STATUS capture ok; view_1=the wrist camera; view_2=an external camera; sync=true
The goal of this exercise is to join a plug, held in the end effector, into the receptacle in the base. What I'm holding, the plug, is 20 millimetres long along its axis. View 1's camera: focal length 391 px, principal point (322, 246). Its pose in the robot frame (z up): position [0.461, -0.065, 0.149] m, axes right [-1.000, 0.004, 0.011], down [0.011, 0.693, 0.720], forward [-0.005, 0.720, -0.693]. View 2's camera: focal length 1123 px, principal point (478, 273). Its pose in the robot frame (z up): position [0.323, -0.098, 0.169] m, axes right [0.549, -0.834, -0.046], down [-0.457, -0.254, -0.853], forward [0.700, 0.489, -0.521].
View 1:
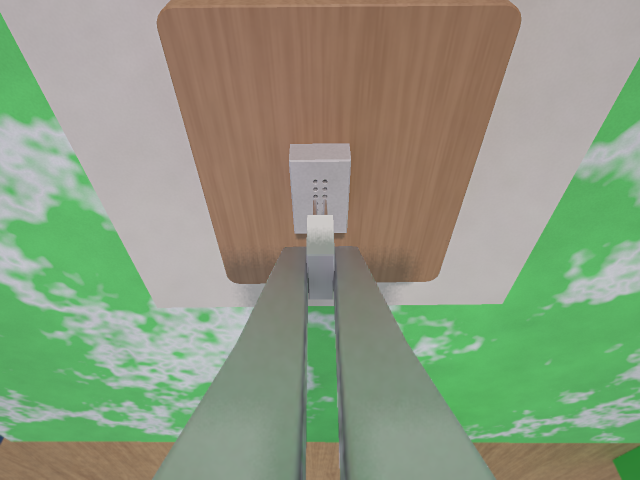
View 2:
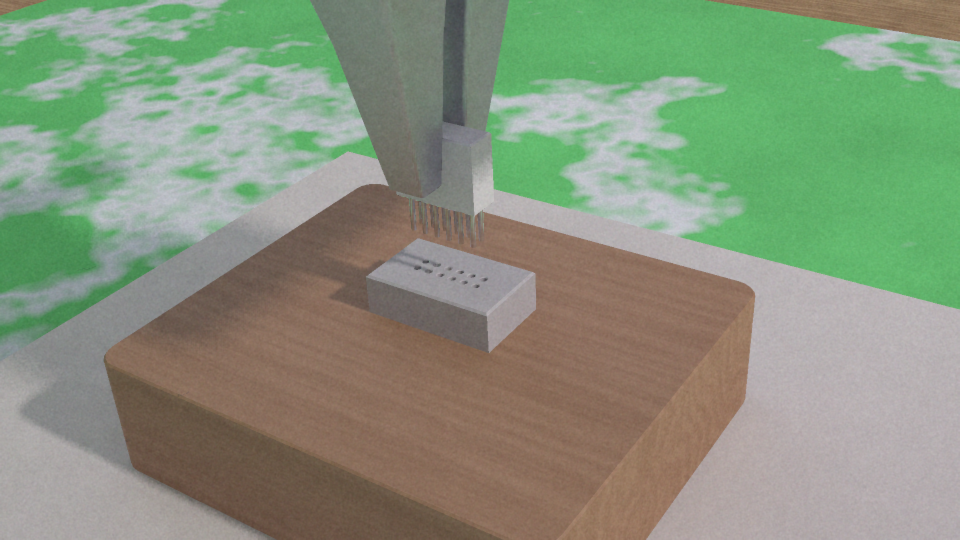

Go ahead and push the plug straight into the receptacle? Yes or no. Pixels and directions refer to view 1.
Yes. It's lined up and straight, so push it straight in.

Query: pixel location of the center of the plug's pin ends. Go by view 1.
(320, 219)

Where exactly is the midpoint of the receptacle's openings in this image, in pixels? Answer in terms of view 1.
(320, 200)

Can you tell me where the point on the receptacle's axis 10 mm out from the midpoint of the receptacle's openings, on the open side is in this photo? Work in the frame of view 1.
(320, 225)

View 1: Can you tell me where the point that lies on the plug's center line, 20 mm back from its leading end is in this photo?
(320, 278)

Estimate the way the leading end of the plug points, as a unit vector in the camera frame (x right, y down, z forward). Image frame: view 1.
[-0.01, -0.72, 0.69]

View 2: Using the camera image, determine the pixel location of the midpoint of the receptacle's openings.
(450, 273)

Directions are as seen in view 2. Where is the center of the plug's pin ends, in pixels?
(447, 234)

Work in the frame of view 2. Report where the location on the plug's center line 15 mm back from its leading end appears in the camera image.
(442, 157)

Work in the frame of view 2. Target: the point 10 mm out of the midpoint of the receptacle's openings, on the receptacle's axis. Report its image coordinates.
(446, 224)

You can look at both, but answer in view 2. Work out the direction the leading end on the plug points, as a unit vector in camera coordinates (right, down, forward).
[0.05, 0.85, 0.52]

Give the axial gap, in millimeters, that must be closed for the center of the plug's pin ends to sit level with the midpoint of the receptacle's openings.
7.9 mm

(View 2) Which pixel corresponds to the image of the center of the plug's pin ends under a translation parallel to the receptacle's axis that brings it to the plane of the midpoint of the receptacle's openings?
(450, 273)

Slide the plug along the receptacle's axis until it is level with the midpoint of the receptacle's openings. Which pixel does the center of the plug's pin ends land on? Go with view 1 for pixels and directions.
(320, 200)
